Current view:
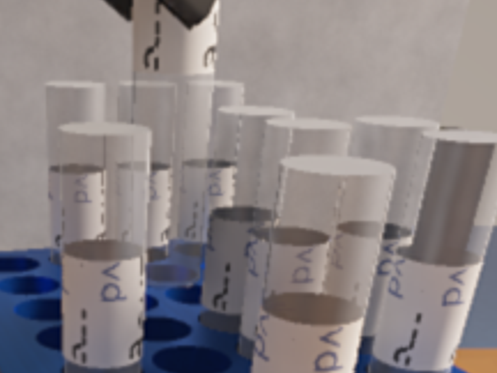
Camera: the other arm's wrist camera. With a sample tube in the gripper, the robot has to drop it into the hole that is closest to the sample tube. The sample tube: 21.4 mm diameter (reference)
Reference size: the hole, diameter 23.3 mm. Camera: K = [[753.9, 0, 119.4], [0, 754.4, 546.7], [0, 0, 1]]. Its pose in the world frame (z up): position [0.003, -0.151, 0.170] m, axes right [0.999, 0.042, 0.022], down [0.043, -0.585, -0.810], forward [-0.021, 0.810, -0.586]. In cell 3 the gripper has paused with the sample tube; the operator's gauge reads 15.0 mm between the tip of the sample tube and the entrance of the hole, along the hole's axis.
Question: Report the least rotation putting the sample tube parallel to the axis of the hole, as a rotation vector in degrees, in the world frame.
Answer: [-1, 1, 0]
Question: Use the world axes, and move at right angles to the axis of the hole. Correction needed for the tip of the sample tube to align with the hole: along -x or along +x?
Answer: -x
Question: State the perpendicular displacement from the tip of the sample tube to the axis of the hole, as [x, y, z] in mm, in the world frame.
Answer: [-2.0, -1.4, 0.0]
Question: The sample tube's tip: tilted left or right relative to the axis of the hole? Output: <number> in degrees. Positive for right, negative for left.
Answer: 1
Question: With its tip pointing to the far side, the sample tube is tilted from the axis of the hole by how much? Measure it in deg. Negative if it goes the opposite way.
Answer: 1
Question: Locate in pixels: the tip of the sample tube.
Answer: (164, 279)
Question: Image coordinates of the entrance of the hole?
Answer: (155, 328)
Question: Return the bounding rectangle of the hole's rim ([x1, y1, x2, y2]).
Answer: [119, 316, 192, 341]
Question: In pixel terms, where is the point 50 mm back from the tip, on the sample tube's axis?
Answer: (172, 89)
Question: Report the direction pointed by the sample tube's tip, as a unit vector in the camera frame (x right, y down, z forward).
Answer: [0.00, 0.80, 0.60]
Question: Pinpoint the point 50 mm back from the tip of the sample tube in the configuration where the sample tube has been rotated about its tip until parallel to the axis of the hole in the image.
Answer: (175, 88)
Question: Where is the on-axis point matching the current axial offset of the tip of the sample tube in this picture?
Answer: (158, 280)
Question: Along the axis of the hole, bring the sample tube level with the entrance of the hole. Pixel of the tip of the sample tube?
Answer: (162, 327)
